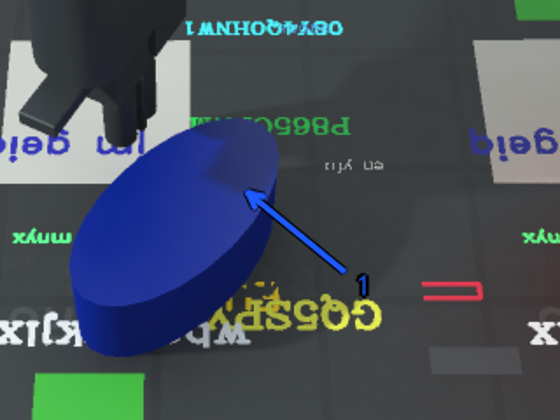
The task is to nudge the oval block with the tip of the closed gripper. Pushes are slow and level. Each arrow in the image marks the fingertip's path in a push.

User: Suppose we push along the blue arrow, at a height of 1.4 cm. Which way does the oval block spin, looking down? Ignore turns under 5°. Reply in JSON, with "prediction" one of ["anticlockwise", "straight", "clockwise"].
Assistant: {"prediction": "anticlockwise"}
